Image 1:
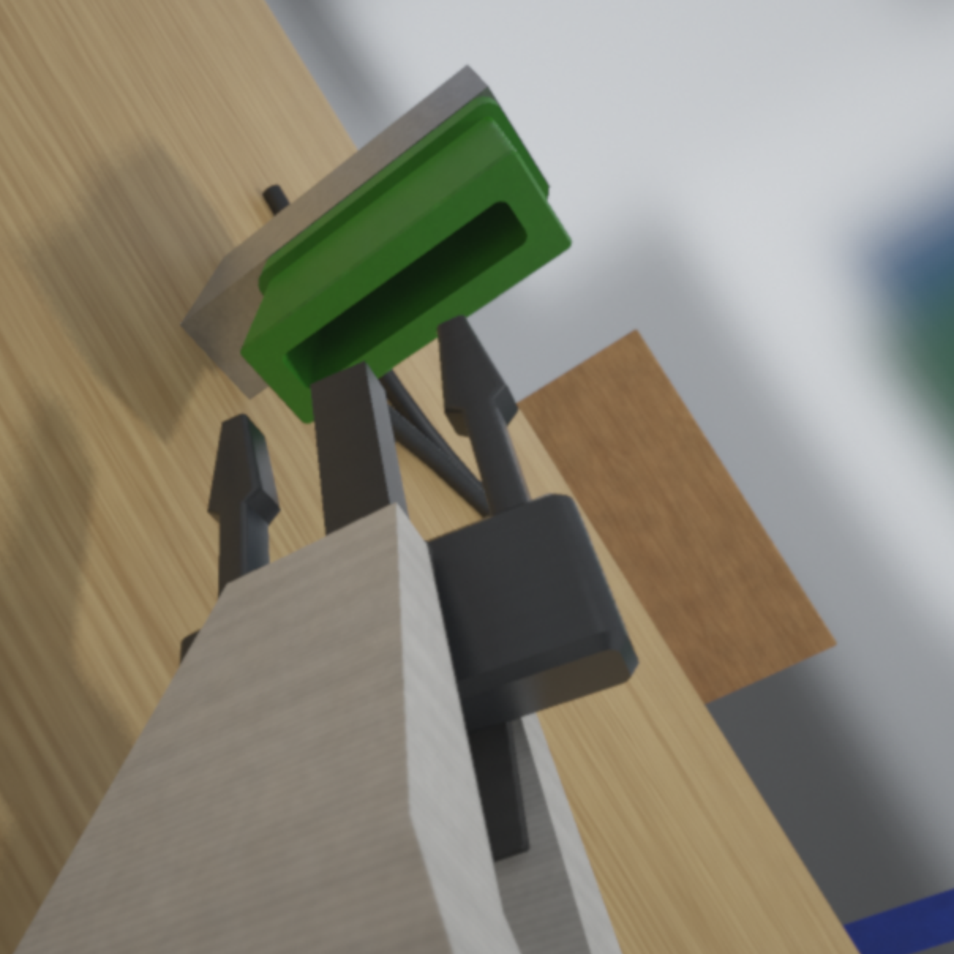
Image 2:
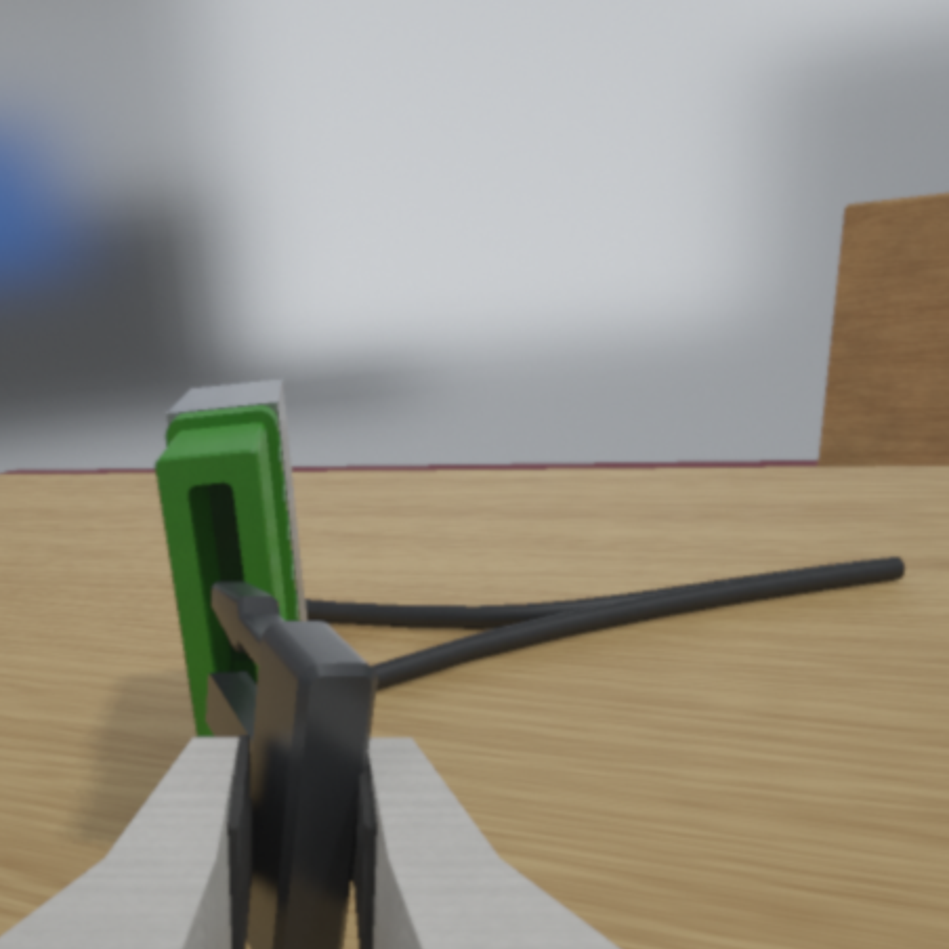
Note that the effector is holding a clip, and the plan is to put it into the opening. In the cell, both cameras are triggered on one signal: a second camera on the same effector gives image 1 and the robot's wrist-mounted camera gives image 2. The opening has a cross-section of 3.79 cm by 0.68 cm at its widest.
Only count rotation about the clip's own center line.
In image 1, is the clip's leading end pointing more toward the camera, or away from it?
Away

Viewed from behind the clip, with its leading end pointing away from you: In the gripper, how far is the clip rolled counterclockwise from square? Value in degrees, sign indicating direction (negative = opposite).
-5

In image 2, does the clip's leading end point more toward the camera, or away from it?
Away

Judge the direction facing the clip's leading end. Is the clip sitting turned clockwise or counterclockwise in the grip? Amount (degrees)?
5° counterclockwise
